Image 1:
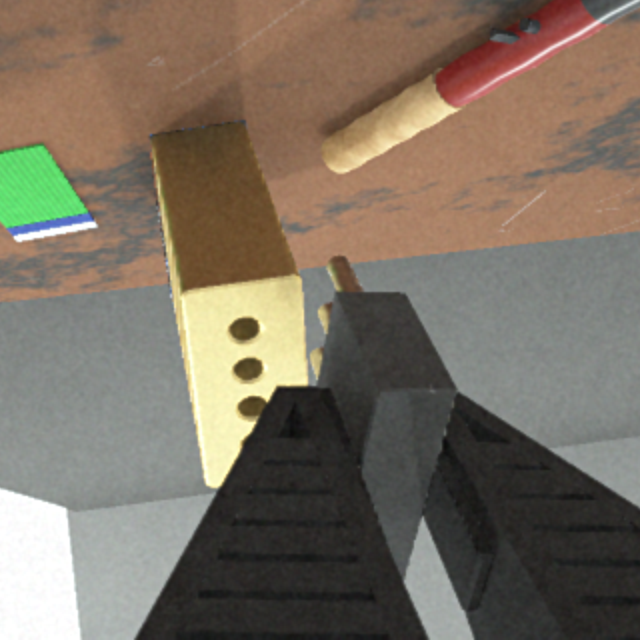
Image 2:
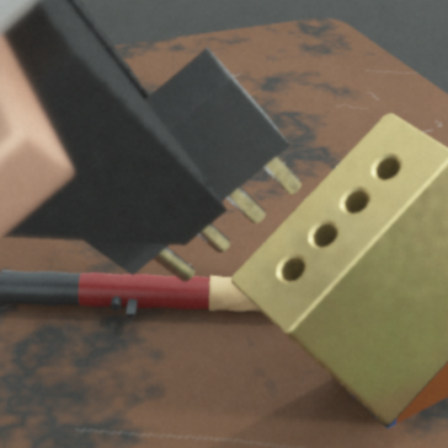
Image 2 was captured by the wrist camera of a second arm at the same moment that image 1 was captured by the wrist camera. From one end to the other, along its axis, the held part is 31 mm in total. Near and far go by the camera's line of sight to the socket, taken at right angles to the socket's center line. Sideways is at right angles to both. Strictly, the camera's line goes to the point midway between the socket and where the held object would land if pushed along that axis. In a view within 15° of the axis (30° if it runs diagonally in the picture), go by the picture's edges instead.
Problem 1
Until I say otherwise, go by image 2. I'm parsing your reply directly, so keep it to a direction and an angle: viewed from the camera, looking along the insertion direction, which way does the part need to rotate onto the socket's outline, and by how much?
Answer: counterclockwise 12°
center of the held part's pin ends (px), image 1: (324, 333)
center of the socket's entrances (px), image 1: (251, 389)
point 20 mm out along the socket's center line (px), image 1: (277, 492)
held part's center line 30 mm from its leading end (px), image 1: (387, 492)
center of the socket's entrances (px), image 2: (339, 217)
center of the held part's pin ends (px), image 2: (239, 230)
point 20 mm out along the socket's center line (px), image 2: (288, 152)
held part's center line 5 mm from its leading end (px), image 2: (224, 216)
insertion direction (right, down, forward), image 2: [0.40, 0.47, 0.79]
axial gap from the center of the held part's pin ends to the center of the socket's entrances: 4.3 mm
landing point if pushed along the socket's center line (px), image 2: (251, 241)
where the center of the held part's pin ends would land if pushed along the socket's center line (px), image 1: (317, 314)

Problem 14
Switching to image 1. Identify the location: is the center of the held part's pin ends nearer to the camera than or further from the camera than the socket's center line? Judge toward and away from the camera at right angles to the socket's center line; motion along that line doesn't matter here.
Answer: nearer

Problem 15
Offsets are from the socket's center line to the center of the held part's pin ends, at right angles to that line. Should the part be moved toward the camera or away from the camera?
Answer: away from the camera
